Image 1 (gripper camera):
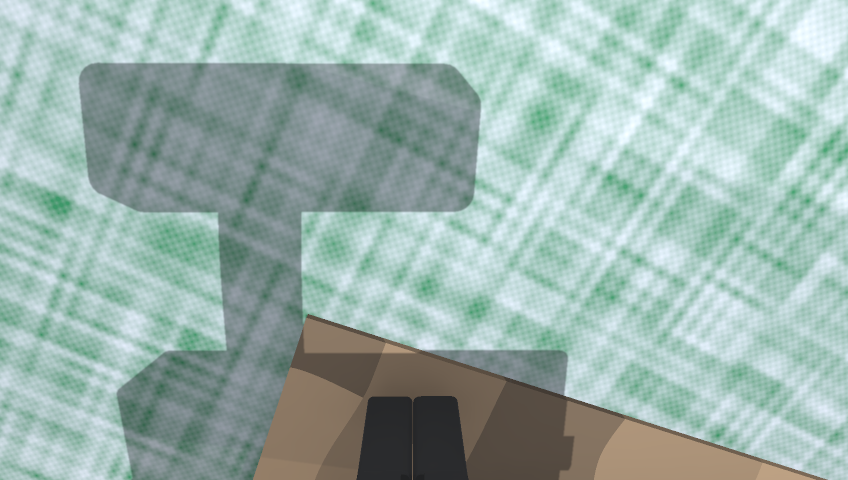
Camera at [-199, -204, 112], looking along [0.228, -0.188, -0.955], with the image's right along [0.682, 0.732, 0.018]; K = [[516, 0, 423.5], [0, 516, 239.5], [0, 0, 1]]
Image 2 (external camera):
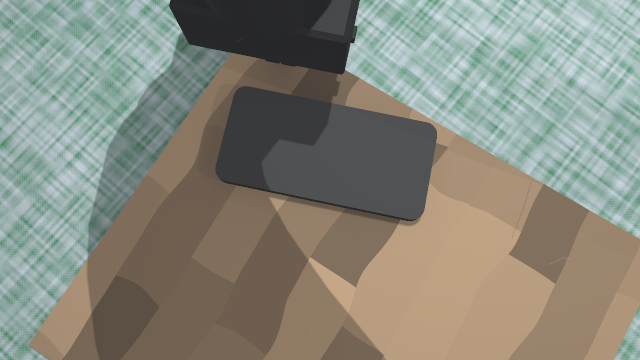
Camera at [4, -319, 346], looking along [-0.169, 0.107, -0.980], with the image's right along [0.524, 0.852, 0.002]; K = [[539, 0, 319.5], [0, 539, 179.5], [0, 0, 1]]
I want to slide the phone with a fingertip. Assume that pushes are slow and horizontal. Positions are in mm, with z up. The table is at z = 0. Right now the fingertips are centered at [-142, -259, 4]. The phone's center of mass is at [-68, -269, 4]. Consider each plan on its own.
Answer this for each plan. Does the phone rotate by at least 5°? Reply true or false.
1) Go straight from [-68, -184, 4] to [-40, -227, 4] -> true
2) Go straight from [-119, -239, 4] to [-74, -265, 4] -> false
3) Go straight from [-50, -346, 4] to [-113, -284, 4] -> true
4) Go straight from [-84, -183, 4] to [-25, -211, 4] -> true
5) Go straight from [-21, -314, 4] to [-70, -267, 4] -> false
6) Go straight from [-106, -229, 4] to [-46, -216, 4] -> true
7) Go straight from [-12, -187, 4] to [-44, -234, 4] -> false
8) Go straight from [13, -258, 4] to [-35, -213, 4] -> true
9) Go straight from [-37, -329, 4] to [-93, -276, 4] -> true
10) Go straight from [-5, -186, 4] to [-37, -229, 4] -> false
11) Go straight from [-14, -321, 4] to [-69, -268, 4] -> false
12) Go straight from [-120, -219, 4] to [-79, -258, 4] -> false
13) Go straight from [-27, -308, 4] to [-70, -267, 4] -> false
